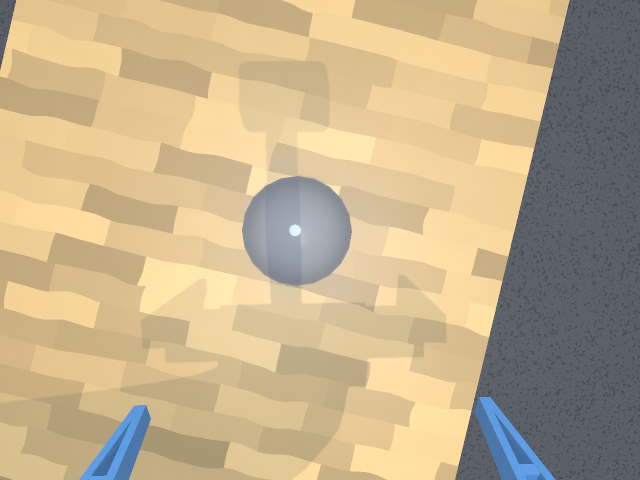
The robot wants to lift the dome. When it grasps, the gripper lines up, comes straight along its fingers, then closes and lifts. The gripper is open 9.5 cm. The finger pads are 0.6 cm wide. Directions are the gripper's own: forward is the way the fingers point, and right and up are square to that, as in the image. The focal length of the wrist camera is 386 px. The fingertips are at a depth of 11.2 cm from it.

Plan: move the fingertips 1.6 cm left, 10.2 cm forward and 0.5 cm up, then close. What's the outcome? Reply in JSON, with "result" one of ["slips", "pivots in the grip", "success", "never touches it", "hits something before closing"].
{"result": "success"}

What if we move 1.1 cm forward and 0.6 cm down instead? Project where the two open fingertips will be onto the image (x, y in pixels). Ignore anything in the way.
[164, 394] and [460, 387]

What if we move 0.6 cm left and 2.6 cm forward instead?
[158, 344] and [431, 339]

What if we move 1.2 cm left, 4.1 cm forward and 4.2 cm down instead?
[176, 389] and [394, 384]
